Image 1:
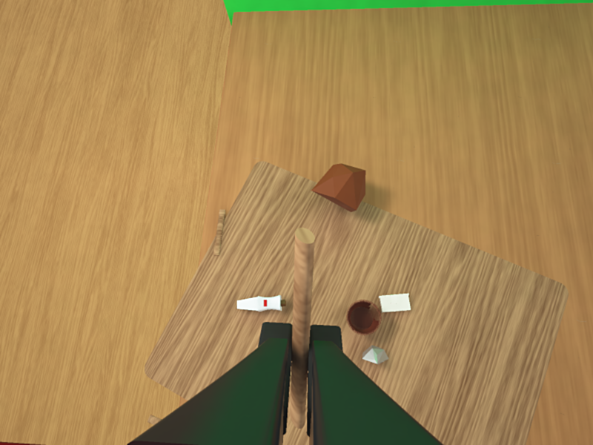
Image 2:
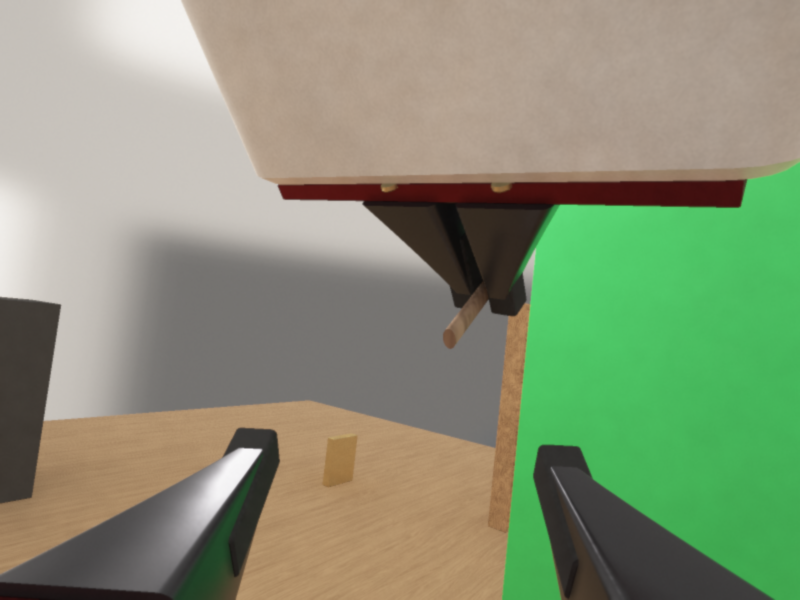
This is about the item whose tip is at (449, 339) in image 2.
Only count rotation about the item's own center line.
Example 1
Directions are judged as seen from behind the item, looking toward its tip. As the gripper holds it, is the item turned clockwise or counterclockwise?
Counterclockwise

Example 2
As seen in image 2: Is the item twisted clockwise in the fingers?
Yes

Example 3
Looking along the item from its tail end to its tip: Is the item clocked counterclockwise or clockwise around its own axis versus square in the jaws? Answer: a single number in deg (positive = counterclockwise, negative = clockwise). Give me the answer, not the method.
16

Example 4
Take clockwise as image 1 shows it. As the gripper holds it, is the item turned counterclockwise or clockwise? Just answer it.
Counterclockwise
